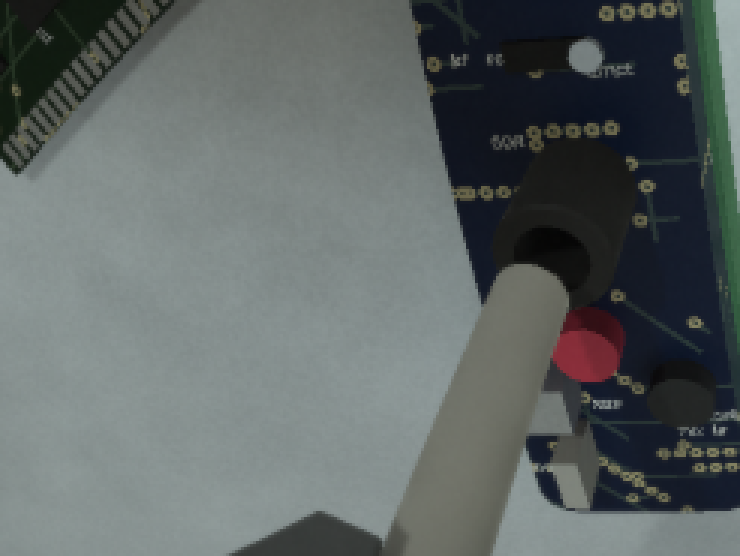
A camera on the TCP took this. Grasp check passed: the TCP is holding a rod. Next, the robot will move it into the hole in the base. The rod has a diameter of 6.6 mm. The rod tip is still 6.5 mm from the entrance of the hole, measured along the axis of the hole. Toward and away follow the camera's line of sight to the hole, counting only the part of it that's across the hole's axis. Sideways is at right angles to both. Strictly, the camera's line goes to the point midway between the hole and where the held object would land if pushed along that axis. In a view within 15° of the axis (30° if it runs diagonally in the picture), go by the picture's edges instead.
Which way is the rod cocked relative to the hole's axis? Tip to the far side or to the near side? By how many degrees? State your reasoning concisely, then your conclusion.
If it were straight, the rod would be seen about 38° from end-on
It's seen about 39° from end-on
Its back end leans 39 - 38 = 1° to the far side, so its tip points to the near side
=> Near side, 1°
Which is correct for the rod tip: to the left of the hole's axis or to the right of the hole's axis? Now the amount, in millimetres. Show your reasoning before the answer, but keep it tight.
Tip at (530, 296), hole at (551, 260)
Gap along the axis ≈ 6.5 mm
Pushed straight in, it lands at (547, 255)
Its miss has a component of 6.0 px left
Scale that way ≈ 11.03 px/mm
Offset = 6.0 / 11.03 = 0.5 mm
=> Left, 0.5 mm
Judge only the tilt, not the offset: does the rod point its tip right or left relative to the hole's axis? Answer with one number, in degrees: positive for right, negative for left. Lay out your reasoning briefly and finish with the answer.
Tip at (530, 296)
20 mm back along its center line: (469, 460)
If it were straight, that would be at (466, 456)
The difference has a component of 4.8 px right
At about 14.63 px/mm, that's 4.8 / 14.63 = 0.3 mm
Its back end leans asin(0.3 / 20) = 1° that way, so its tip points left
=> -1
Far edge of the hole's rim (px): (540, 289)
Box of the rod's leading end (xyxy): [493, 264, 568, 326]
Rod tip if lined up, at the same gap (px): (535, 301)
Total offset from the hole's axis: 0.6 mm
